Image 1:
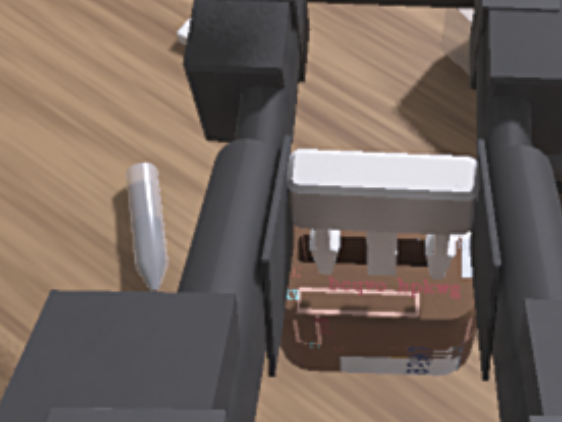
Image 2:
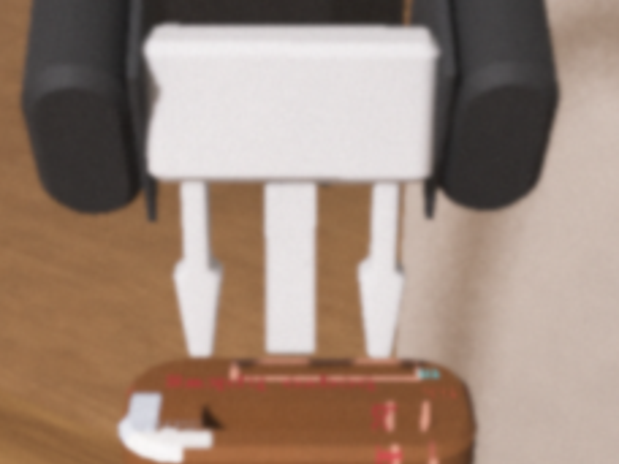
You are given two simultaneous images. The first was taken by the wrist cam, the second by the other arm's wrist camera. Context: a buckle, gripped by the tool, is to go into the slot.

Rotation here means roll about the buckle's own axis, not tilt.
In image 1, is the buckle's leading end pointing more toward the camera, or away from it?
away
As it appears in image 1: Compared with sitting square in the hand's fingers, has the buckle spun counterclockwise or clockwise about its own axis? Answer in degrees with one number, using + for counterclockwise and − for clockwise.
-2
